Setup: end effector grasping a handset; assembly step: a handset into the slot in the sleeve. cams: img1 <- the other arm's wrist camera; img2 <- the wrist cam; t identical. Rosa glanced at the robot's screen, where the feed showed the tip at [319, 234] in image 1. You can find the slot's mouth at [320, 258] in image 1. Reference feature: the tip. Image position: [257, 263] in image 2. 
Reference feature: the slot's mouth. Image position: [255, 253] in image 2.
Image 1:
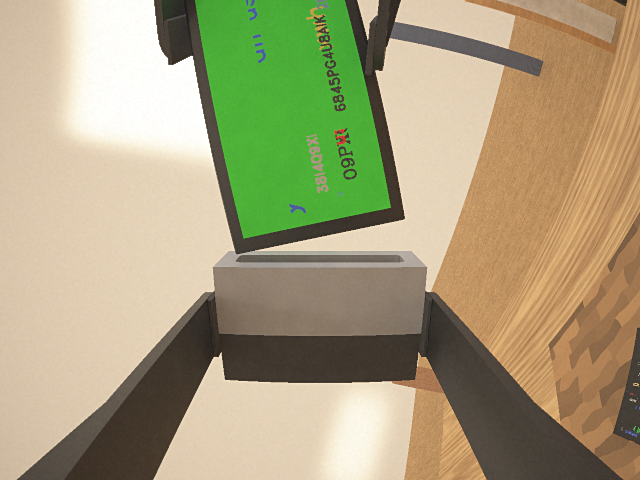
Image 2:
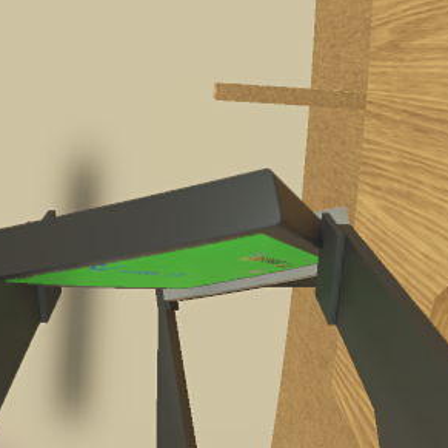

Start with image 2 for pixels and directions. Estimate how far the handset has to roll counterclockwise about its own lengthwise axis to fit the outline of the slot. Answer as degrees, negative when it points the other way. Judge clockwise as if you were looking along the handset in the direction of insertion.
0

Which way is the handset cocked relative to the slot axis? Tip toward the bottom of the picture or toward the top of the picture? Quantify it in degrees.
2° up

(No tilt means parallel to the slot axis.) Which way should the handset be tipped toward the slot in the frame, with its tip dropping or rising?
dropping

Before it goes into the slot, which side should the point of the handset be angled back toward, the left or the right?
It should be angled back toward the left.

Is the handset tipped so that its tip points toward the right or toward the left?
Its tip points toward the right.

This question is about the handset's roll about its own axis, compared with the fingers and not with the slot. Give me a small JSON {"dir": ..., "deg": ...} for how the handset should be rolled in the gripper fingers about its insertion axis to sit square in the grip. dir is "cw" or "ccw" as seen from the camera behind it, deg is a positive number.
{"dir": "cw", "deg": 10}

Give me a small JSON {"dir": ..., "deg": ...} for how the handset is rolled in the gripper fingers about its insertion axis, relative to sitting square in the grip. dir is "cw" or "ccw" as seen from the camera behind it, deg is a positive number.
{"dir": "ccw", "deg": 10}

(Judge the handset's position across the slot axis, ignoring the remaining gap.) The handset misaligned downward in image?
Yes

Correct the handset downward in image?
No

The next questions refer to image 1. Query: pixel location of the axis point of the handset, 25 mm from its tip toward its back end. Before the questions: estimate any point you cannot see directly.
[304, 164]

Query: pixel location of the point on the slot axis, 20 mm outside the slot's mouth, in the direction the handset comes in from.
[320, 204]

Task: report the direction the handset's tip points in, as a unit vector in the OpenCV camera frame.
[0.21, 0.96, 0.20]

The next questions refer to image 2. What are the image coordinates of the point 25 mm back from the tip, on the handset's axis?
[239, 260]

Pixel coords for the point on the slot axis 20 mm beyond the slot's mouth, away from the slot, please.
[254, 248]

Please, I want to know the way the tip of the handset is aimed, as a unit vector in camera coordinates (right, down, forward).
[0.32, 0.25, 0.92]

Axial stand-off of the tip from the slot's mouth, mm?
9.8 mm

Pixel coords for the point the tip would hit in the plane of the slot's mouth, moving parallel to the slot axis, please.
[257, 265]

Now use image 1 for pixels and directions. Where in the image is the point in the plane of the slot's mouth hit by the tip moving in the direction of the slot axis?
[319, 261]
